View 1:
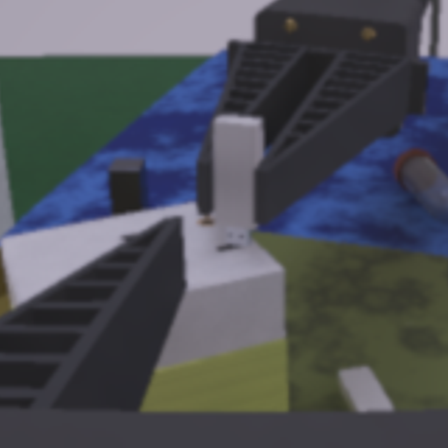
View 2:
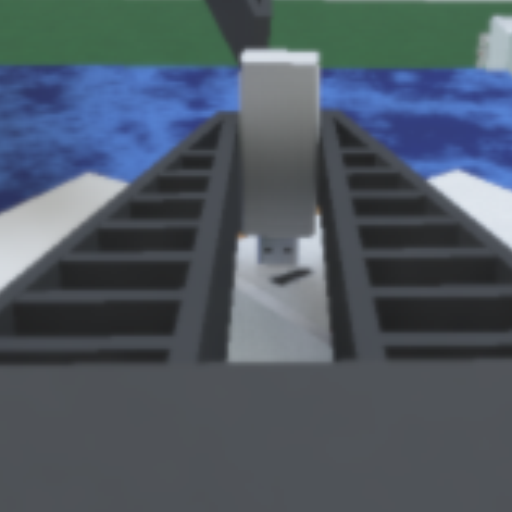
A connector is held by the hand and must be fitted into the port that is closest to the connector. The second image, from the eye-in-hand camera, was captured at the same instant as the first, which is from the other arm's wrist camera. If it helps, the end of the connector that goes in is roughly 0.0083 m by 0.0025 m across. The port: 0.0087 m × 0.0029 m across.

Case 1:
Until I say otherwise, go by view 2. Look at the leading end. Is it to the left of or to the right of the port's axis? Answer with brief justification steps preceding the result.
Leading end at [278, 262], port at [292, 276]
Gap along the axis ≈ 2.0 mm
Pushed straight in, it lands at [277, 272]
Its miss has a component of 14.8 px to the left
Scale that way ≈ 5.31 px/mm
Offset = 14.8 / 5.31 = 2.8 mm
=> left
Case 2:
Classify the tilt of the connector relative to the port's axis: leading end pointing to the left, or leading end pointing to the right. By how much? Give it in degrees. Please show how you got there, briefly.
Leading end at [278, 262]
30 mm back along its center line: [279, 112]
If it were straight, that would be at [284, 111]
The difference has a component of 4.6 px to the left
At about 5.63 px/mm, that's 4.6 / 5.63 = 0.8 mm
Its back end leans asin(0.8 / 30) = 2° that way, so its leading end points to the right
=> right, 2°
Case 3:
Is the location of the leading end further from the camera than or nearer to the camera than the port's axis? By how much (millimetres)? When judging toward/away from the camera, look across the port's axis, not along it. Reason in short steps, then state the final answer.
View 2: leading end at [278, 262], port at [292, 276]
View 1: leading end at [237, 243], port at [231, 246]
Let g be the gap along the axis, d the offset away from view 2's camera, and s the offset to the right in view 2
s ≈ -2.8 mm
In view 2 it looks 2.4 mm out along the axis: 0.89 g + 0.46 d = 2.4
In view 1 it looks 0.8 mm out along the axis: 0.9 g - 0.4 d + 0.16 s = 0.8
Solving: g = 2.0 mm, d = 1.4 mm
=> further, 1.4 mm
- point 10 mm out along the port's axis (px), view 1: [230, 217]
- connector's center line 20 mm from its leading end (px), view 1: [237, 184]
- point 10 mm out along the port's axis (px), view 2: [294, 227]
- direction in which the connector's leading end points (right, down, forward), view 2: [-0.01, 0.92, 0.38]
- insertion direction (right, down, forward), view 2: [-0.04, 0.93, 0.36]
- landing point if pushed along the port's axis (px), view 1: [237, 249]
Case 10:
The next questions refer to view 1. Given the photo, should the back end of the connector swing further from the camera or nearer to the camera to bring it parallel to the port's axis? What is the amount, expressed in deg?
nearer, 1°
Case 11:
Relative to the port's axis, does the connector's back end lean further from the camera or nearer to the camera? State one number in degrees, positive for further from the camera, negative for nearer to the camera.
1
